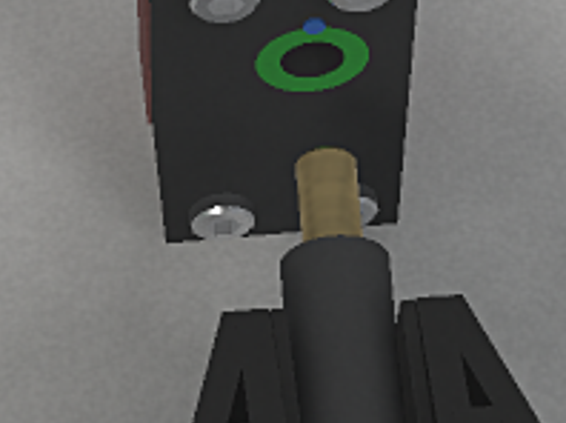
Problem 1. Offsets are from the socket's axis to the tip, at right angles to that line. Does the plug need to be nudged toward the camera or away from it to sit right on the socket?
Toward it
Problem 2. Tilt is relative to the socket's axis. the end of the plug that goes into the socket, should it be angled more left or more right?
left
